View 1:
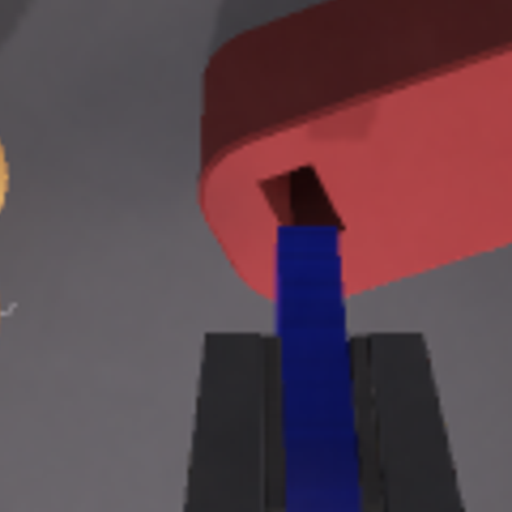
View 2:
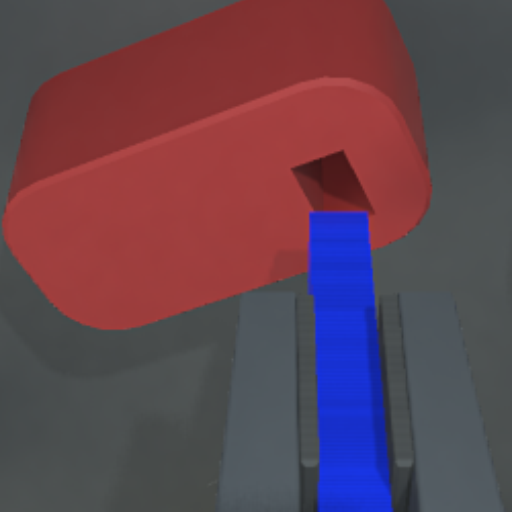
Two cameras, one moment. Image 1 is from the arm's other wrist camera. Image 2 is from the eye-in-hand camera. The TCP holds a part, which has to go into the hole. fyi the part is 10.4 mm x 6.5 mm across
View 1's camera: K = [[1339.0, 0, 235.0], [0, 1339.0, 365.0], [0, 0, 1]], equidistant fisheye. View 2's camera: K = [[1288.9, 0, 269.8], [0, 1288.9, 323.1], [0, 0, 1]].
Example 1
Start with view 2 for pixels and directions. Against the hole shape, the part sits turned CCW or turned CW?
CW

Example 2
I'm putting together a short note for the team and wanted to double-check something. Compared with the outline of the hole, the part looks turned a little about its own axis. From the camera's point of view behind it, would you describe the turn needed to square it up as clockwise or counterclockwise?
Counterclockwise
